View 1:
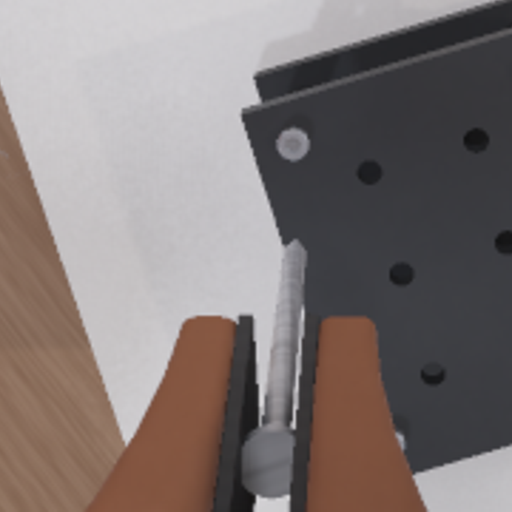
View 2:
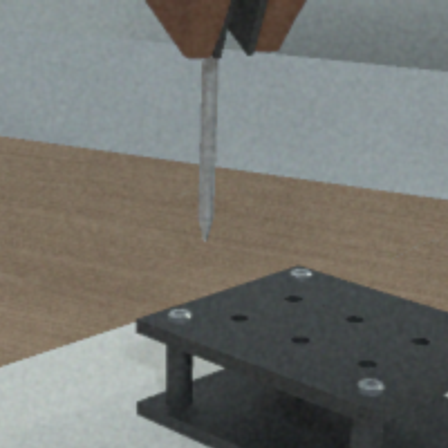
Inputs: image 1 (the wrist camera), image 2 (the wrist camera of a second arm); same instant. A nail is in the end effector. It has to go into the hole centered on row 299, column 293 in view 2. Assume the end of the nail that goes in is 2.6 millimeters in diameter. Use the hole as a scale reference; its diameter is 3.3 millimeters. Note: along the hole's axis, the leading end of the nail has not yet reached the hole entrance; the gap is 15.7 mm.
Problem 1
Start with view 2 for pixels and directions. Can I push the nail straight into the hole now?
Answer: No. Tilt the nail's back end 2° toward the camera, pivoting on its leading end. Shift the nail 15.9 mm right and 16.8 mm away from the camera. Then slide it straight in.
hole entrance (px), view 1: [476, 140]
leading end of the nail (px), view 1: [295, 240]
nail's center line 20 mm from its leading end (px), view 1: [287, 317]
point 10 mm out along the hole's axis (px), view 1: [481, 169]
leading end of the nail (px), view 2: [205, 241]
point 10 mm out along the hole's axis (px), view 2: [296, 245]
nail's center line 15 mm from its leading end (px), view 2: [207, 150]
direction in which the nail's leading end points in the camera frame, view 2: [-0.02, 0.89, 0.46]
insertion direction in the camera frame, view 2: [0.00, 0.87, 0.50]
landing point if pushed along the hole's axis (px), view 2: [203, 329]
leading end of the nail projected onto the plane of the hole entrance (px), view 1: [304, 189]
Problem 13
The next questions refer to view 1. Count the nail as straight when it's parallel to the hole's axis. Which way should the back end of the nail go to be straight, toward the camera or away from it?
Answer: Away from the camera, by 2°.
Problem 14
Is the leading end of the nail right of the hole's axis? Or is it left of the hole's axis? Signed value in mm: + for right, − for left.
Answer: -22.3
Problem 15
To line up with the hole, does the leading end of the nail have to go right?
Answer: yes
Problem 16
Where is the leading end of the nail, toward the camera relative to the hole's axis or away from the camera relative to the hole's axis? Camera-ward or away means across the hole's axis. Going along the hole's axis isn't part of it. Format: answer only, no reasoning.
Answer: away
